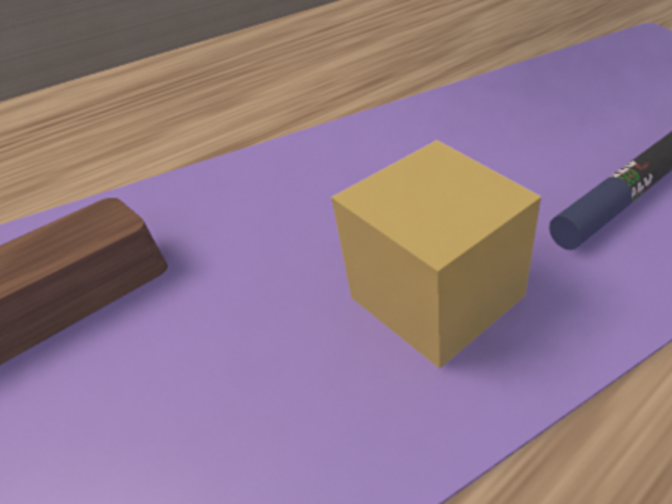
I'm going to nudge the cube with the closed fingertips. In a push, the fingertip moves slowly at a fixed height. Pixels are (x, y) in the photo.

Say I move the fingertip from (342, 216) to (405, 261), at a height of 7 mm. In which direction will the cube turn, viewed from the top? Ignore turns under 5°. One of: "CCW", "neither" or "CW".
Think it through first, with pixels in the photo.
In the photo, it goes mostly right.
The center of mass is at (438, 251). Projected to the push's height, it's at (438, 283).
The push's line passes through the center of mass.
Pushing right, through the center of mass, slides it with almost no turn.
Answer: neither
